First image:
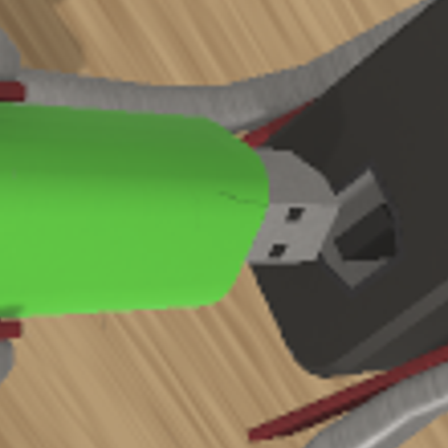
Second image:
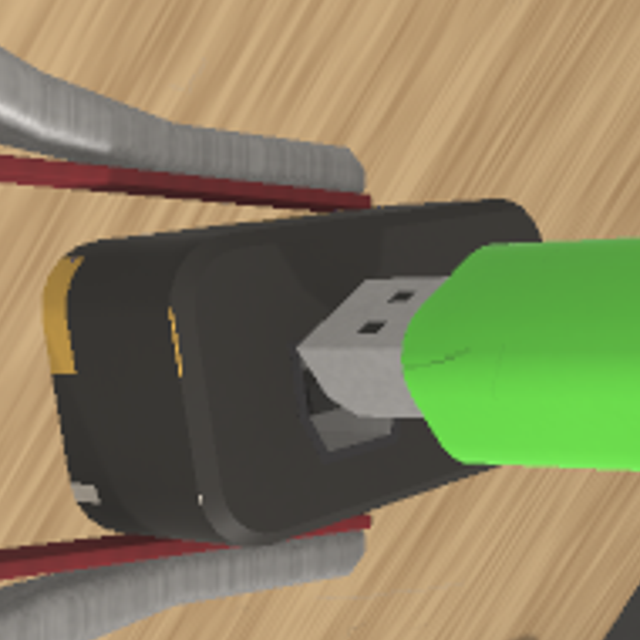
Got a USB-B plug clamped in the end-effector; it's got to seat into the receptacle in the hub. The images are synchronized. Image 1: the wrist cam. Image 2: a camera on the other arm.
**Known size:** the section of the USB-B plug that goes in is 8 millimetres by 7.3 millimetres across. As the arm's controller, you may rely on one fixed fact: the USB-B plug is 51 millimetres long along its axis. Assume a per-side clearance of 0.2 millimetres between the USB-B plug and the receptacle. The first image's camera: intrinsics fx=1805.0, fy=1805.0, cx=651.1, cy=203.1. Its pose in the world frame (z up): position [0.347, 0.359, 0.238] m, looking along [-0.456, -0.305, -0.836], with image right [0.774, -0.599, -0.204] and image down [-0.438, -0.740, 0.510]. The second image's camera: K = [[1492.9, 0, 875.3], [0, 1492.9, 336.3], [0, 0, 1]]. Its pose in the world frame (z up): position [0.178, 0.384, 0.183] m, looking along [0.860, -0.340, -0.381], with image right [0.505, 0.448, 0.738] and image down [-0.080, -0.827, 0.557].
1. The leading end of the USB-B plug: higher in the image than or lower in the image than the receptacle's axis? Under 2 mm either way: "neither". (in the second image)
higher
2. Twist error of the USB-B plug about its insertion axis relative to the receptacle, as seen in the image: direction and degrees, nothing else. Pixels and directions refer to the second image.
counterclockwise 29°
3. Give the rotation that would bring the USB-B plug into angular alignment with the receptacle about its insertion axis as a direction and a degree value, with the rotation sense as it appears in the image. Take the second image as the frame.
clockwise 29 deg
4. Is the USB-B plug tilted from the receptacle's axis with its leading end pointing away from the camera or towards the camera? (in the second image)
towards
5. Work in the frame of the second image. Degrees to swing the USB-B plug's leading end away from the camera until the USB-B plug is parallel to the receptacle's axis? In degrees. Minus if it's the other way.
+2
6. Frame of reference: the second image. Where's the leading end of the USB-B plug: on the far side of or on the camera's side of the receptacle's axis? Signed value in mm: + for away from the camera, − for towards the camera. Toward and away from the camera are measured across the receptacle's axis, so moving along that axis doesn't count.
-2.7
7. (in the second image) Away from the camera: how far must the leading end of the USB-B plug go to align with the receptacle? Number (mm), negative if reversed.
+2.7
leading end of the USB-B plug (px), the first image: (300, 211)
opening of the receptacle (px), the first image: (356, 232)
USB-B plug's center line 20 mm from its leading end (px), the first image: (131, 210)
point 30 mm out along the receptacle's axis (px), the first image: (90, 243)
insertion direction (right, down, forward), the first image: [0.50, -0.01, 0.86]
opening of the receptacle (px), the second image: (352, 392)
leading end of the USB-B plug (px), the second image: (354, 352)
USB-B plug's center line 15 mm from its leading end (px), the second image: (512, 352)
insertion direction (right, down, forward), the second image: [-0.86, 0.00, 0.51]
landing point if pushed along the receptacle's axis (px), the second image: (324, 352)
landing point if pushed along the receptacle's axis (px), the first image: (325, 211)
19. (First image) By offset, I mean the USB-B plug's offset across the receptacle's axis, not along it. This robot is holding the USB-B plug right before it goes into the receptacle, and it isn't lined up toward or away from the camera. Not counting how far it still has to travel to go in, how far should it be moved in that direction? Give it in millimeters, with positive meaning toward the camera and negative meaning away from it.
+3.4 mm
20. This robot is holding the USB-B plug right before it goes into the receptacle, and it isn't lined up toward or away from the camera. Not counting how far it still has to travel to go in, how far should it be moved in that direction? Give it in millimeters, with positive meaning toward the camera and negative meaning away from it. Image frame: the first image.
+3.4 mm
